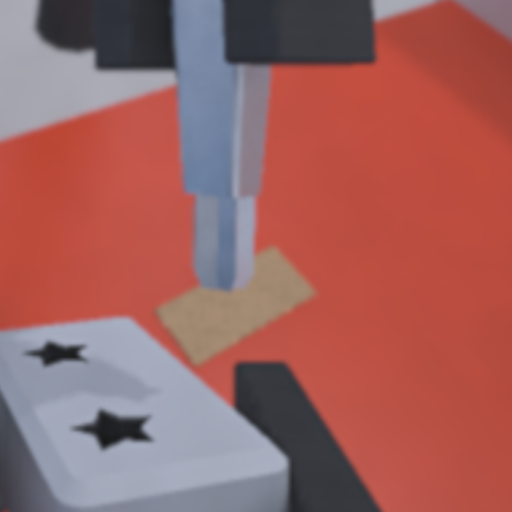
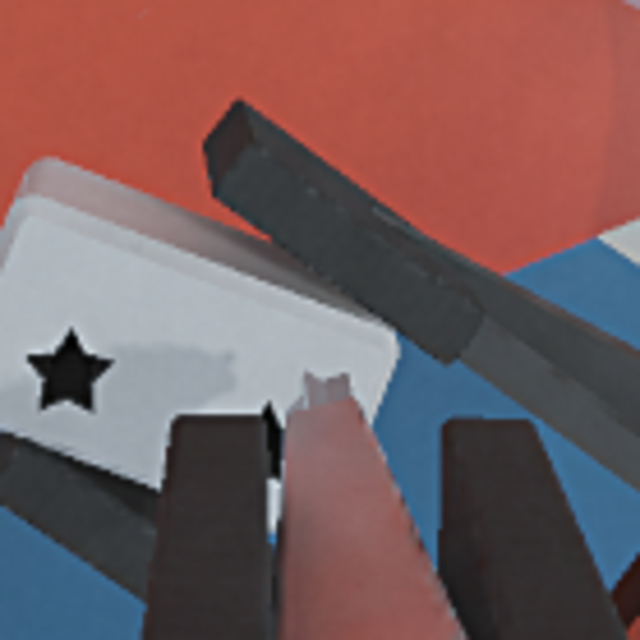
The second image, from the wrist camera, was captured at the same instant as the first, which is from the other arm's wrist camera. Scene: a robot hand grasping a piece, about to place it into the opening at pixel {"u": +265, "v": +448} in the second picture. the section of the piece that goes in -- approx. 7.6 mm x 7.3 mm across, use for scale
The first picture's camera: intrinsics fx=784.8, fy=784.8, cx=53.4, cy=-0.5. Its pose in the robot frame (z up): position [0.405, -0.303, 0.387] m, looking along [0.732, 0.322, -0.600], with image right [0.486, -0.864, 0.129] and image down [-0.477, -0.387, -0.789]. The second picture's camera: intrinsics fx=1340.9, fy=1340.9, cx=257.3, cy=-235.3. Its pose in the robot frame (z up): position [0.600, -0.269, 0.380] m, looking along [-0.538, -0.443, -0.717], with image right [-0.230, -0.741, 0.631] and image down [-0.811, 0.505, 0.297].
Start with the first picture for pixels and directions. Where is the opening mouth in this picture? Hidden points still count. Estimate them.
(115, 428)
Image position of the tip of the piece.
(220, 286)
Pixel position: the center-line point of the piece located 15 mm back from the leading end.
(222, 163)
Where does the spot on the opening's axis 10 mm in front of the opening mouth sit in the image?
(113, 341)
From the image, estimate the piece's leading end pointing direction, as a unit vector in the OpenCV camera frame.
[-0.04, 0.99, -0.13]
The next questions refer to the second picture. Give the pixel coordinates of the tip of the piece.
(320, 396)
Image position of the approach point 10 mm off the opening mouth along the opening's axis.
(269, 496)
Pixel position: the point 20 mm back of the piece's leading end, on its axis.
(336, 486)
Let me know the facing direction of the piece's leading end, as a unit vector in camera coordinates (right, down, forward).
[-0.02, 0.07, 1.00]
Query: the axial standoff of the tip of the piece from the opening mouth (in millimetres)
14.9
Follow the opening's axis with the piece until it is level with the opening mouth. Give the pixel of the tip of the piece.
(310, 333)
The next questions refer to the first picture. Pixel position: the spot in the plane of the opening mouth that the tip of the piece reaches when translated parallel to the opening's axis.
(224, 410)
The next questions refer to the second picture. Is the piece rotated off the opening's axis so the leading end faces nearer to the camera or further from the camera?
Further
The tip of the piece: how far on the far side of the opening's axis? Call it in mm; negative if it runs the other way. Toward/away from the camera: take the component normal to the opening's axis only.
-12.5
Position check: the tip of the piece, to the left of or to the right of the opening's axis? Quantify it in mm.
6.8 mm right
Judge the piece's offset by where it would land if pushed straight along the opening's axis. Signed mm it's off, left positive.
-6.8 mm
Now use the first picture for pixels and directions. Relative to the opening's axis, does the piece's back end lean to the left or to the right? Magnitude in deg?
3 degrees right
